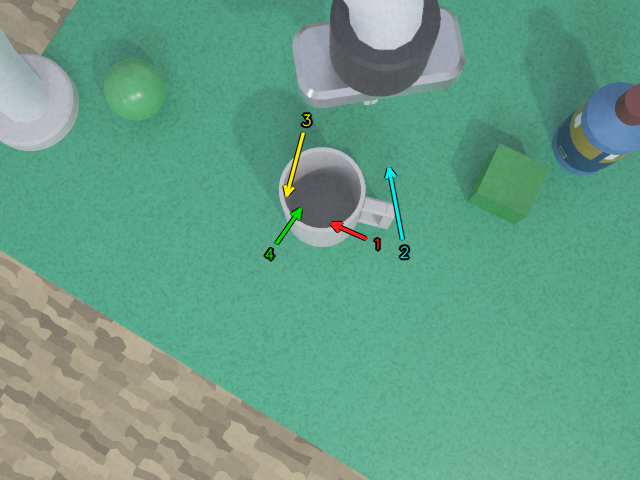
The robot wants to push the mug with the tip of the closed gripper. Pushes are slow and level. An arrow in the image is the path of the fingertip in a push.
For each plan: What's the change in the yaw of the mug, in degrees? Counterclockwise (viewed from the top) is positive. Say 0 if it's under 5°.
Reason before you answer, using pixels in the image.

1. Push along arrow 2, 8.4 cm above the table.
Center of mass: (329, 203)
Path: (402, 238) to (389, 169)
Looking along the push, its line passes 5.3 cm right of the center of mass.
Pushing on the right turns it counterclockwise.
Answer: 41
